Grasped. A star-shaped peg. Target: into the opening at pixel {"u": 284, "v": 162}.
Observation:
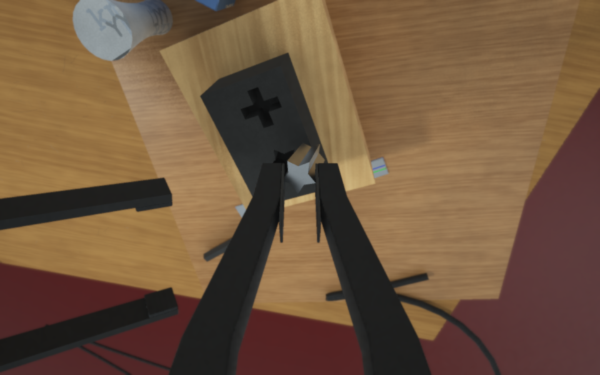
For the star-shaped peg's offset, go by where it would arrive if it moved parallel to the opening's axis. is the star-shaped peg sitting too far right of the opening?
yes

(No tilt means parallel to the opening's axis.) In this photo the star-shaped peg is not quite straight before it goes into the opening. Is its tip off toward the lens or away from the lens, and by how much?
Away from the lens, 14°

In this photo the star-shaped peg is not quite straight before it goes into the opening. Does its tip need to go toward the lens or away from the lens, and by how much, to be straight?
Toward the lens, 14°

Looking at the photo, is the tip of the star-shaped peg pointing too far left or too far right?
It's pointing too far right.

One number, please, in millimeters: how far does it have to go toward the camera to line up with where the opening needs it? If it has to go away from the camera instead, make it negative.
-9.7 mm

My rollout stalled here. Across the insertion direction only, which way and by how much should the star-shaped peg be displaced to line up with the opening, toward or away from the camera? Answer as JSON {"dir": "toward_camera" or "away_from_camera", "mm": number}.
{"dir": "away_from_camera", "mm": 9.7}
